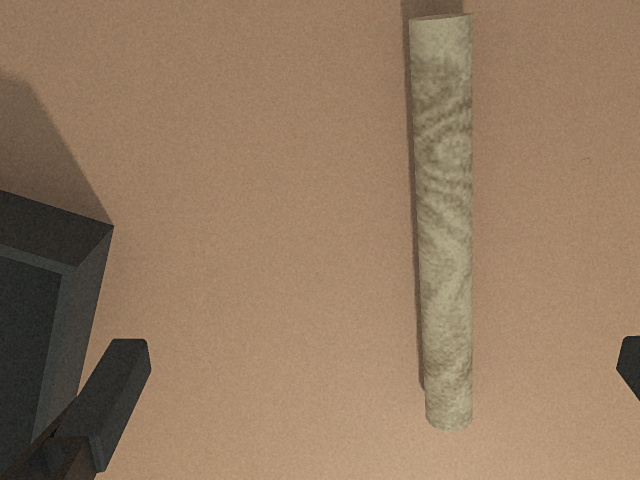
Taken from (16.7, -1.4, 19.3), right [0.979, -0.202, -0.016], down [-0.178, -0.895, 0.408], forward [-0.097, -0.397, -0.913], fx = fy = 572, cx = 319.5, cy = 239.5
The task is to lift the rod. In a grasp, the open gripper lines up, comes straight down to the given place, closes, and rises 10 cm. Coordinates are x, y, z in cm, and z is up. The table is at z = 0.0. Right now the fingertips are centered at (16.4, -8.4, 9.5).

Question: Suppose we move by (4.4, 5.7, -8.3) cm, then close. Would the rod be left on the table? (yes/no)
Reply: yes

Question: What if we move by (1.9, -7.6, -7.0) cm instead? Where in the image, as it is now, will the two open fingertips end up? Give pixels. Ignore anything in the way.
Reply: (320, 402) and (583, 401)

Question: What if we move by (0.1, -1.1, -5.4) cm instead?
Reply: (217, 278) and (538, 276)

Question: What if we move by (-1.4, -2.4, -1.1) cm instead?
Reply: (140, 418) and (538, 417)
